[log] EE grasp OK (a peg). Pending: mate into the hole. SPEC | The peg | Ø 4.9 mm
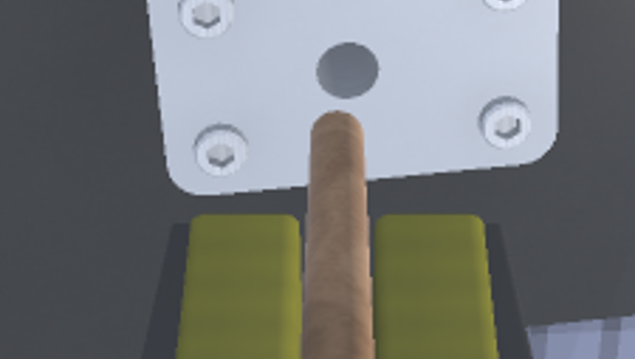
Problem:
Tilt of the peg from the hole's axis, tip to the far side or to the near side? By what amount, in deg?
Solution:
7° to the far side
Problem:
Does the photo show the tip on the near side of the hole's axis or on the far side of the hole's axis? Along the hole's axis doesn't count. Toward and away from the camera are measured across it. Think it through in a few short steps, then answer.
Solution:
Tip at [337, 135], hole at [347, 70]
Gap along the axis ≈ 9.2 mm
Pushed straight in, it lands at [328, 86]
Its miss has a component of 11.4 px to the far side
Scale that way ≈ 8.97 px/mm
Offset = 11.4 / 8.97 = 1.3 mm
Answer: Far side
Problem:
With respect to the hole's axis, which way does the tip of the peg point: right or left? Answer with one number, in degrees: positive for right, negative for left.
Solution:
4
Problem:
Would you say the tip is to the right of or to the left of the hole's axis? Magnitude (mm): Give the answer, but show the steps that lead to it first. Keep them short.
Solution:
Tip at [337, 135], hole at [347, 70]
Gap along the axis ≈ 9.2 mm
Pushed straight in, it lands at [328, 86]
Its miss has a component of 21.5 px left
Scale that way ≈ 10.16 px/mm
Offset = 21.5 / 10.16 = 2.1 mm
Answer: 2.1 mm left
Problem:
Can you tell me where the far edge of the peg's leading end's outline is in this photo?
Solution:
[341, 159]
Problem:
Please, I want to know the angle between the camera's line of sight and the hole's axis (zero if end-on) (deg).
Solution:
29
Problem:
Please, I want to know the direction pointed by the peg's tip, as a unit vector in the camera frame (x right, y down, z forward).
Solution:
[0.00, -0.25, 0.97]
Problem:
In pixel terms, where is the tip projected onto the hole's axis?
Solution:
[357, 119]
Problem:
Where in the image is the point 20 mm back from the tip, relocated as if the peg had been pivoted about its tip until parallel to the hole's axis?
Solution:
[360, 273]
